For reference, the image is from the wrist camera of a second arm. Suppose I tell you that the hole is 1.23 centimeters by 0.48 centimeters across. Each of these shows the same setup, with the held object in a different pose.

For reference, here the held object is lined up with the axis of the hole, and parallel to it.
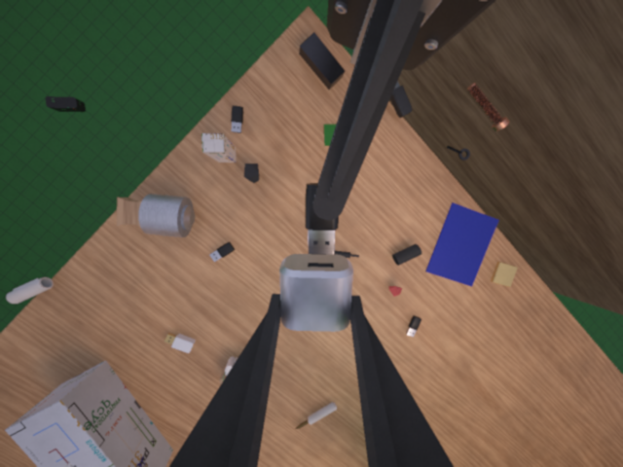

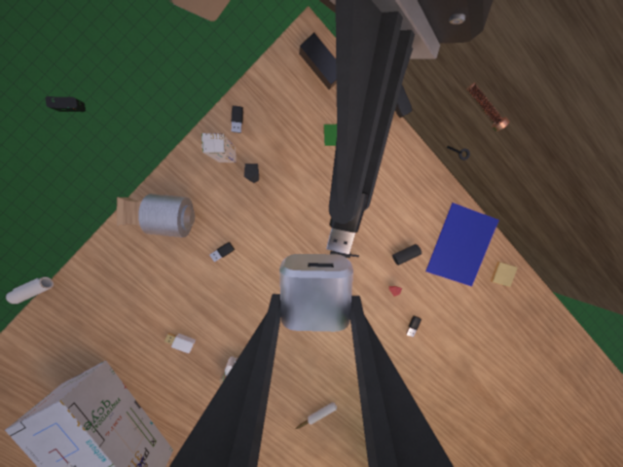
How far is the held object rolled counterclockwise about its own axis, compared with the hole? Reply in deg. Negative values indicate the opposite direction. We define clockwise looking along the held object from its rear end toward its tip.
-2
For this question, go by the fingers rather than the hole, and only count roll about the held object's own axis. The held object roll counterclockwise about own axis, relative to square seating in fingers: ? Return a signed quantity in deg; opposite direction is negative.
29
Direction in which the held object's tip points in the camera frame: [-0.21, 0.92, 0.33]

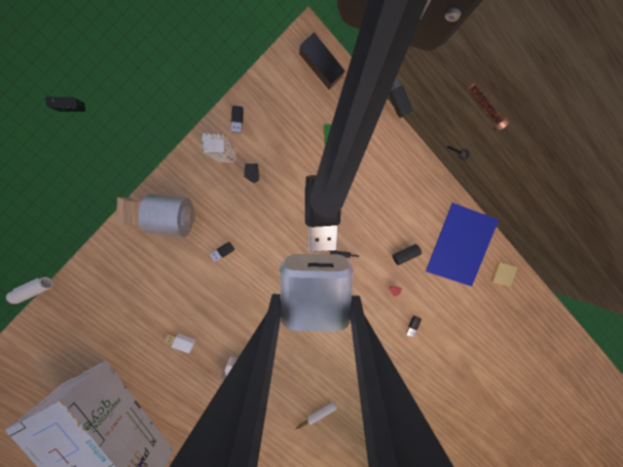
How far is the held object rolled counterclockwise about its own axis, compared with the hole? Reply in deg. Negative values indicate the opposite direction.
10
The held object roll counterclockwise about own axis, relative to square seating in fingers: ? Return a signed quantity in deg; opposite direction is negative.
17
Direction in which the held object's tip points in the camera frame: [0.00, 0.91, 0.42]

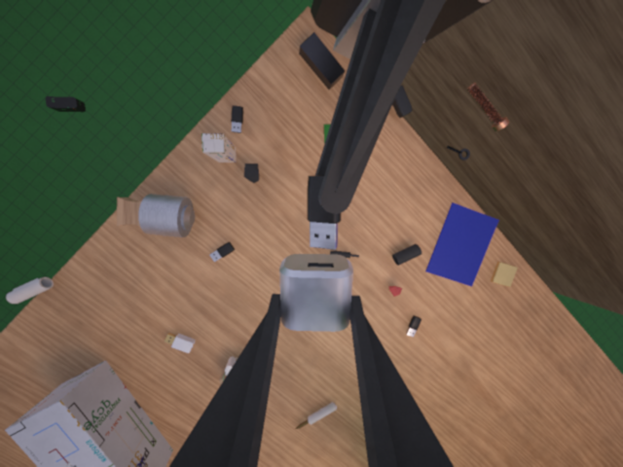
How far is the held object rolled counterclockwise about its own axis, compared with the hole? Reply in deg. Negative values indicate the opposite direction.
-18
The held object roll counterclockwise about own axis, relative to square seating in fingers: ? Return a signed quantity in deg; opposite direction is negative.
-30
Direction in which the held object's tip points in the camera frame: [0.00, 0.96, 0.27]
